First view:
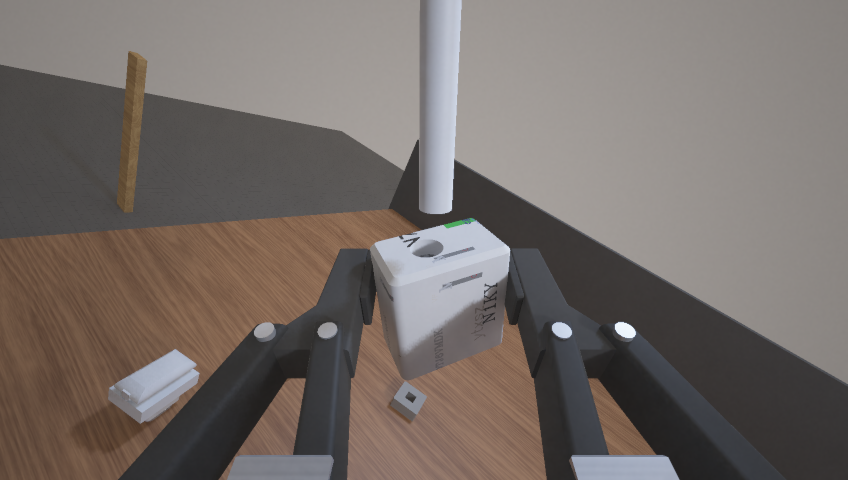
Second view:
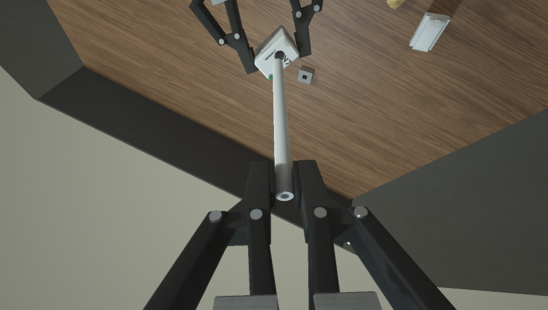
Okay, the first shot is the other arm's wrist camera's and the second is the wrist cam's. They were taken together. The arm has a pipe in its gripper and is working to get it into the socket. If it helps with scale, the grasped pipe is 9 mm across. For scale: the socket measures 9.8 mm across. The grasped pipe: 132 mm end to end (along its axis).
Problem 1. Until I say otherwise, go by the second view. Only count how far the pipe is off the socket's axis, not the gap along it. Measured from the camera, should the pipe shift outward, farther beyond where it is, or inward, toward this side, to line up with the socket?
Inward
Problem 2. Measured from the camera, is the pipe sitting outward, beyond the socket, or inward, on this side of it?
Outward
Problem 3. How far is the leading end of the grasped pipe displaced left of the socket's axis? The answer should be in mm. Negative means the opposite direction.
2.8
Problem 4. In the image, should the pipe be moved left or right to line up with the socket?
Right
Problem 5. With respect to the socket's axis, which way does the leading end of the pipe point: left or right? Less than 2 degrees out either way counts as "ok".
Right
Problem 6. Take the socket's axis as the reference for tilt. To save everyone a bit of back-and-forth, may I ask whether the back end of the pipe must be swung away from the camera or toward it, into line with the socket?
Toward
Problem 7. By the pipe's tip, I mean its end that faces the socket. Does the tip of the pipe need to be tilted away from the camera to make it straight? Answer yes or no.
yes
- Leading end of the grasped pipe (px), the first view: (435, 208)
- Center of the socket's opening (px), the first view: (426, 248)
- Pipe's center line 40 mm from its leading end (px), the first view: (439, 40)
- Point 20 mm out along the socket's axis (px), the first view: (422, 183)
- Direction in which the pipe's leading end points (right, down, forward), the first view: [-0.01, 0.90, 0.43]
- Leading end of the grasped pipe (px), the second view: (277, 63)
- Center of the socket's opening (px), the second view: (279, 56)
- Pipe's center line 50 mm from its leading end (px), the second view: (279, 97)
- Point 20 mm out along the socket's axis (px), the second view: (281, 64)
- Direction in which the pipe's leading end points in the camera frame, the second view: [-0.01, -0.75, 0.66]
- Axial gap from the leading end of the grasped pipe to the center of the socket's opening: 11.9 mm
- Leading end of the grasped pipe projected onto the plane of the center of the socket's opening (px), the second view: (277, 58)
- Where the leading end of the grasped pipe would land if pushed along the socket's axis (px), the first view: (436, 245)
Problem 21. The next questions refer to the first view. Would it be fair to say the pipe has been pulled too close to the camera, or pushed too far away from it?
pushed
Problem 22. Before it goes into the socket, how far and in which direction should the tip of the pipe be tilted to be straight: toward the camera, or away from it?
6.0° away from the camera
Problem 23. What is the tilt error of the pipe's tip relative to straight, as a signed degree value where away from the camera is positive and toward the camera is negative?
-6.0°
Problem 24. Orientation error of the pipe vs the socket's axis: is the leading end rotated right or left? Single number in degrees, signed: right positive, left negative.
-3.6
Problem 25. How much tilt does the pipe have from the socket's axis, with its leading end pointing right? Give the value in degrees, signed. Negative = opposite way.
-3.6
